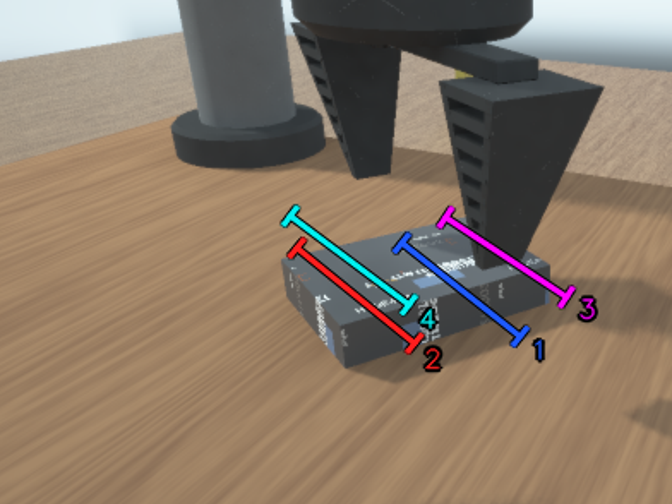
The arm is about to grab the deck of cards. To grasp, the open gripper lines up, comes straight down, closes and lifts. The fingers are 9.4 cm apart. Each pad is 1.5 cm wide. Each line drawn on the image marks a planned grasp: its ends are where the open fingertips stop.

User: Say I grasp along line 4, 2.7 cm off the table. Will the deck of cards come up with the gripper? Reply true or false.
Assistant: false
